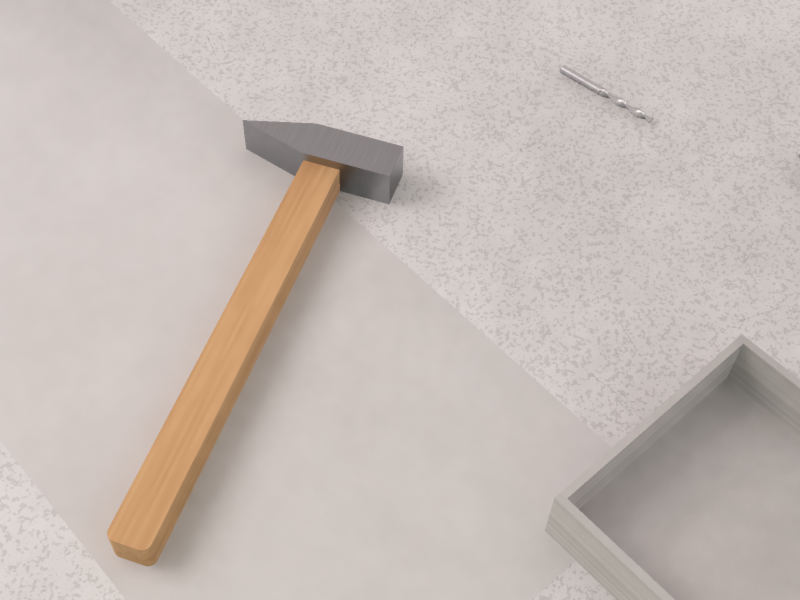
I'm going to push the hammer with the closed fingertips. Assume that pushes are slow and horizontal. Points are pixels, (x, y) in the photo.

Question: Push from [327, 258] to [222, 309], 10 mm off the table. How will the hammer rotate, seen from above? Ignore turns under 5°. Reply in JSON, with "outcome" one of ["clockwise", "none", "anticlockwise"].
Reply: {"outcome": "clockwise"}
